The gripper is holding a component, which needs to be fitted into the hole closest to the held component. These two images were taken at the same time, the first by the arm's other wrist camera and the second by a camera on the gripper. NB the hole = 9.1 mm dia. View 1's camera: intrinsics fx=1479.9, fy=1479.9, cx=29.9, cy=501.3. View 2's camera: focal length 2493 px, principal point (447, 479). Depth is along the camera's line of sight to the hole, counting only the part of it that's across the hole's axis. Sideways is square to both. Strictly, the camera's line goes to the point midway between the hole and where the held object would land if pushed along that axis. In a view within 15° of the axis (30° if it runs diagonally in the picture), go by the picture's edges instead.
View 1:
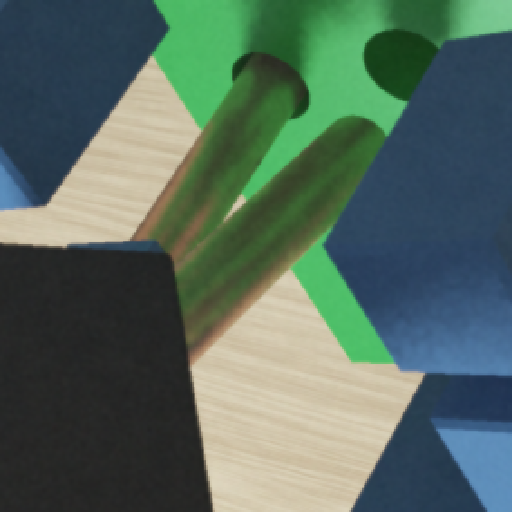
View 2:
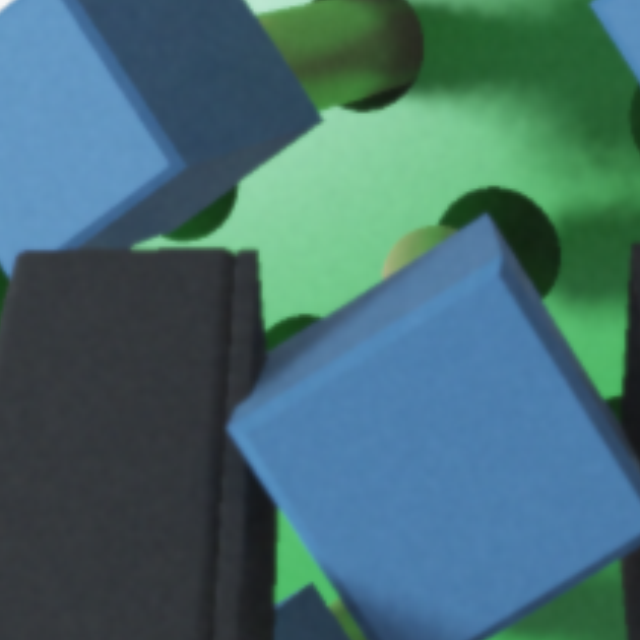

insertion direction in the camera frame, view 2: [0.32, -0.25, 0.91]
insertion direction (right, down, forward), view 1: [0.51, -0.79, 0.35]
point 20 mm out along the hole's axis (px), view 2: (397, 309)

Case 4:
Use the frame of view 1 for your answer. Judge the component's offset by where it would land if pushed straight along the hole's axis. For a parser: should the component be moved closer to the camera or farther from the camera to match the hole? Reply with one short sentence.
It should be moved closer to the camera.
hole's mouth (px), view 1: (407, 67)
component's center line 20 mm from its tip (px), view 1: (259, 243)
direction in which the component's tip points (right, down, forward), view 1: [0.57, -0.56, 0.60]
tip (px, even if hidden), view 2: (435, 277)
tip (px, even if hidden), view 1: (360, 146)
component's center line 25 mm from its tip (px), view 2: (439, 325)

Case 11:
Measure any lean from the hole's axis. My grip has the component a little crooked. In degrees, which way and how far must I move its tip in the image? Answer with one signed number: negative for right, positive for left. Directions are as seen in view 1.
9°

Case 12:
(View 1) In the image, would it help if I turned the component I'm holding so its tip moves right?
No
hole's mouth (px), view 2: (496, 253)
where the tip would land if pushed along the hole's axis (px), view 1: (405, 73)
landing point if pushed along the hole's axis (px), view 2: (483, 251)
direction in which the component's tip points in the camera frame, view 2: [-0.01, -0.18, 0.98]
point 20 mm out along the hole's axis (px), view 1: (315, 217)

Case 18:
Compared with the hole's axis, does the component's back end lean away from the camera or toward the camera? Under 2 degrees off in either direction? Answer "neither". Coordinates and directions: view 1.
toward

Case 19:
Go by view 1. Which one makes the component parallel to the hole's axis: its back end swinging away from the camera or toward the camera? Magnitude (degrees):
18 degrees away

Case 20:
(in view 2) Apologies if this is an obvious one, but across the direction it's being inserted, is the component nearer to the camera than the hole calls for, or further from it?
further
